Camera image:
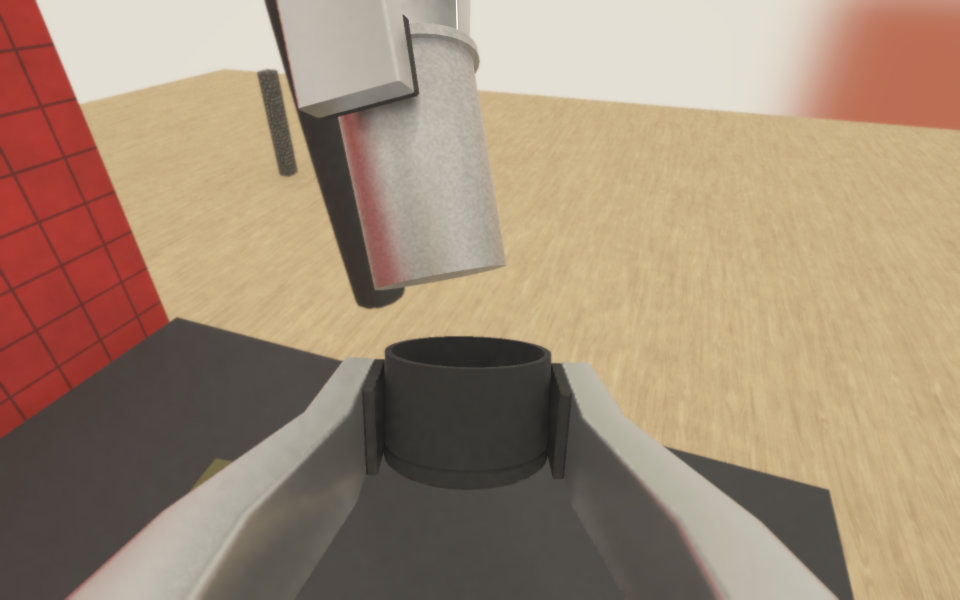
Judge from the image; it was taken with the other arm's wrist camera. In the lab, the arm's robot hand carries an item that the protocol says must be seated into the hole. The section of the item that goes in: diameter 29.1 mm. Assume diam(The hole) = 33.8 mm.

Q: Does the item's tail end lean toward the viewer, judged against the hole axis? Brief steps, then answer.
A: If it were straight, the item would be seen about 87° from end-on
It's seen about 93° from end-on
Its tail end leans 93 - 87 = 6° away from the viewer, so its tip points toward the viewer
So: No
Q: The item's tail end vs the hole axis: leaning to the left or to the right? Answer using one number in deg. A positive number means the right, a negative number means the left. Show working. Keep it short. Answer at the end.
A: Tip at (441, 277)
30 mm back along its center line: (416, 142)
If it were straight, that would be at (444, 137)
The difference has a component of 28.7 px to the left
At about 4.65 px/mm, that's 28.7 / 4.65 = 6.2 mm
Its tail end leans asin(6.2 / 30) = 12° that way, so its tip points to the right
So: -12
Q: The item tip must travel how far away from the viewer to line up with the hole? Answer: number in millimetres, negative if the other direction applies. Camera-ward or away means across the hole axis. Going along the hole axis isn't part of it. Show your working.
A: Tip at (441, 277), hole at (468, 349)
Gap along the axis ≈ 15.9 mm
Pushed straight in, it lands at (440, 349)
Its miss has a component of 0.3 px away from the viewer
Scale that way ≈ 0.88 px/mm
Offset = 0.3 / 0.88 = 0.3 mm
So: -0.3
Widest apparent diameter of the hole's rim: 153 px
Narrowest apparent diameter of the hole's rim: 30 px
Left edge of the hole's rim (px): (392, 348)
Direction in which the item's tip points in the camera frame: [0.19, 0.98, 0.01]
